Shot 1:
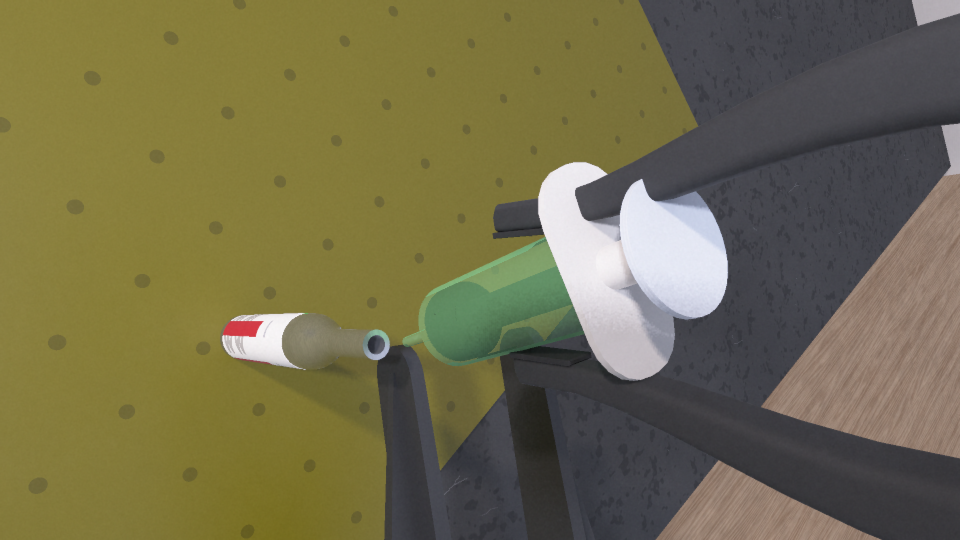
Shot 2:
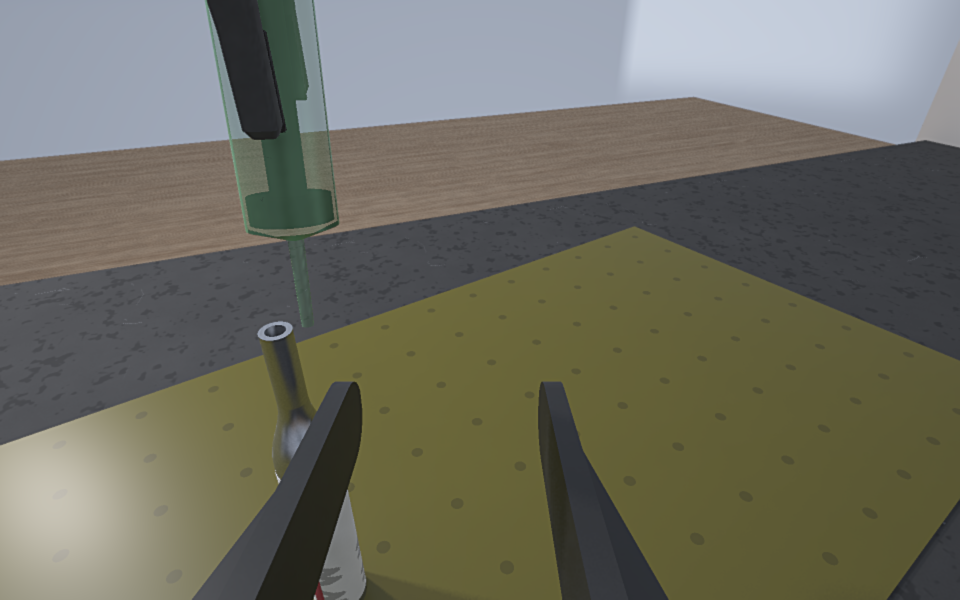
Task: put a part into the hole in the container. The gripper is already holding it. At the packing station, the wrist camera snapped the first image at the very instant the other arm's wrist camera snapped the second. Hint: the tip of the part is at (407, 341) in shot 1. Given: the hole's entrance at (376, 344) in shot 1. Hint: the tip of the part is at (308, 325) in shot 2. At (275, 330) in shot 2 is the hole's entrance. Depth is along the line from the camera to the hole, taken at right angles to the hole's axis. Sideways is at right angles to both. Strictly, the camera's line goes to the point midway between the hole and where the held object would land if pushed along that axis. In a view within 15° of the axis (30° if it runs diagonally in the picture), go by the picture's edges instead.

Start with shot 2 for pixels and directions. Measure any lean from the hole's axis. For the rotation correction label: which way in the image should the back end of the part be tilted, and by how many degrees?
Left, 4°
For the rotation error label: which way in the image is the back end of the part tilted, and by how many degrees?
Right, 4°
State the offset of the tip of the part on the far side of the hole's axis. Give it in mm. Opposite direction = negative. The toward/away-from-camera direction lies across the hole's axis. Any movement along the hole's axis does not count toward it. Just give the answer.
-3.7
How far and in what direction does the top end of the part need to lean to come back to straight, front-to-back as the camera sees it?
11° toward the camera
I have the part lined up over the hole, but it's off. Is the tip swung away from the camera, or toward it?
Toward the camera.
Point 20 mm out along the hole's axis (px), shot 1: (415, 346)
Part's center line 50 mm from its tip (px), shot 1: (518, 301)
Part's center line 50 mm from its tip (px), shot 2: (276, 106)
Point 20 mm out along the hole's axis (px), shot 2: (256, 258)
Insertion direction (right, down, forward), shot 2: [0.00, 0.85, 0.52]
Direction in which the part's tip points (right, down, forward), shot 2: [0.02, 0.94, 0.34]
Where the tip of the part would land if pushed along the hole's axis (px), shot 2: (309, 331)
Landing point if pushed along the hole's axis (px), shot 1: (403, 341)
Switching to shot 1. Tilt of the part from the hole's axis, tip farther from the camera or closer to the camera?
Farther
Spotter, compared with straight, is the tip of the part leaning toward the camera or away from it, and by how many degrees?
Away from the camera, 3°
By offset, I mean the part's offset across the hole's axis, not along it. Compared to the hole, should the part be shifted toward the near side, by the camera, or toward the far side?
Toward the near side, 8.4 mm.
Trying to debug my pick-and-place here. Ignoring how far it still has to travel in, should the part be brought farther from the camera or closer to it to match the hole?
Closer
